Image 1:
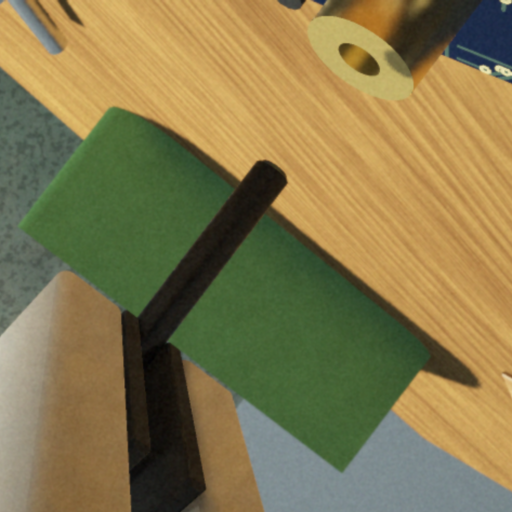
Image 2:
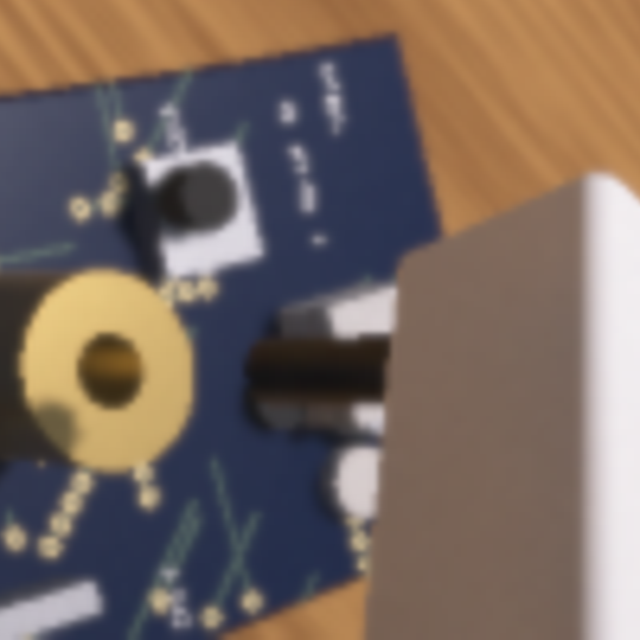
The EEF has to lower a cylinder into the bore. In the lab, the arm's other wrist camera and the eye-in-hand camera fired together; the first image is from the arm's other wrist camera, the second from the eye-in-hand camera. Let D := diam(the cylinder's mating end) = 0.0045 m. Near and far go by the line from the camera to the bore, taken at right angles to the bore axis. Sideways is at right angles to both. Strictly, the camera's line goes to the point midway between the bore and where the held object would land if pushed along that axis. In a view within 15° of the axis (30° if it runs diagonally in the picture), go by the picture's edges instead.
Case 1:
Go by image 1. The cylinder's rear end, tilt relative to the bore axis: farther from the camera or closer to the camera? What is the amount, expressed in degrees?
0°
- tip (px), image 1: (274, 168)
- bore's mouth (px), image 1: (358, 59)
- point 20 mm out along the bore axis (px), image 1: (255, 194)
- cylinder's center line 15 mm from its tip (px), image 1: (197, 269)
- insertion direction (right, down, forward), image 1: [0.61, -0.79, 0.01]
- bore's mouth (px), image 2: (110, 371)
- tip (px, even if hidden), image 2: (265, 371)
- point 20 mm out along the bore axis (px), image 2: (305, 374)
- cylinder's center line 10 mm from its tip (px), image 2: (375, 369)
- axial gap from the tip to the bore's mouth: 16.2 mm
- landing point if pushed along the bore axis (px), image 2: (111, 368)
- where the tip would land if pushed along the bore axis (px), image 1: (358, 60)
